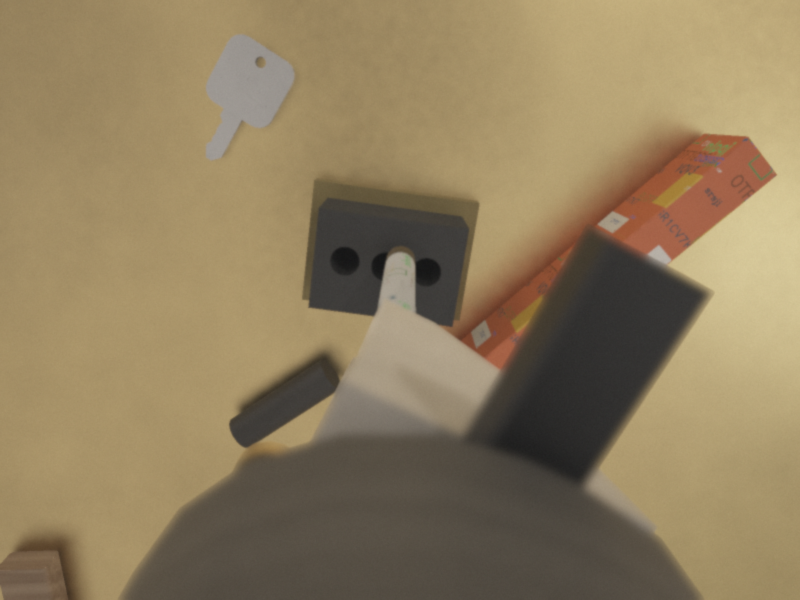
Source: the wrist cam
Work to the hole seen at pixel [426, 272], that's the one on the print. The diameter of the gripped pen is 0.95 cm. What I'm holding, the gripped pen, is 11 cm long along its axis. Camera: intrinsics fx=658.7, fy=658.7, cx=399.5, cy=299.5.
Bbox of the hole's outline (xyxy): [411, 258, 441, 286]
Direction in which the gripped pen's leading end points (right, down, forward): [0.02, -0.28, 0.96]
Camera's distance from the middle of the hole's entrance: 22.9 cm
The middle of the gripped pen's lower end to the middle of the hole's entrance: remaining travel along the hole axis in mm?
Can't tell exactly from nearly end-on: roughly 0 to 15 mm. A look from the side would settle it.
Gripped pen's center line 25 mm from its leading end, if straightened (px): (400, 276)
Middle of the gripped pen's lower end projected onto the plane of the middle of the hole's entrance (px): (400, 257)
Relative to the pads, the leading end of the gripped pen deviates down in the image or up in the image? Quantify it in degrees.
1° up
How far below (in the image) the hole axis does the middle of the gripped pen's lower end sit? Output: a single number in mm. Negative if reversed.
-5
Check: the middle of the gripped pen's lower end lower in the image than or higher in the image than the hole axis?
Higher
